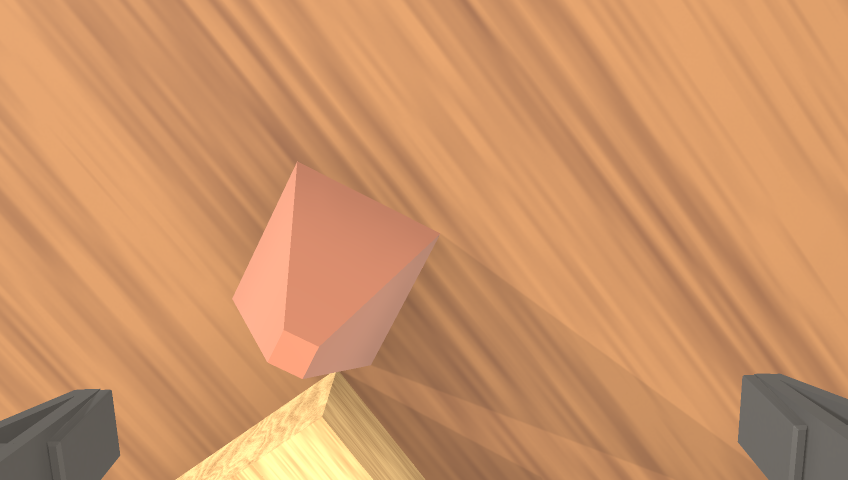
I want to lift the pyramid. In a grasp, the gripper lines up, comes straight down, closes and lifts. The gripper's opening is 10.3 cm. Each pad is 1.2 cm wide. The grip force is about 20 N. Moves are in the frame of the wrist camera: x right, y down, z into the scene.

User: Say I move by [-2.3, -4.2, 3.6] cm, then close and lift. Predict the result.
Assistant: The fingers miss it, and close on air.

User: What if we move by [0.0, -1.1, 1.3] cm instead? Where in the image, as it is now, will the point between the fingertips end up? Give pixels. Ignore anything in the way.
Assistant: [426, 338]

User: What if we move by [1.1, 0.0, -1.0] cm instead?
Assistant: [497, 431]

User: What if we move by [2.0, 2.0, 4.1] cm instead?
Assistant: [517, 463]

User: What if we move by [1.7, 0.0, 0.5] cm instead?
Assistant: [524, 409]
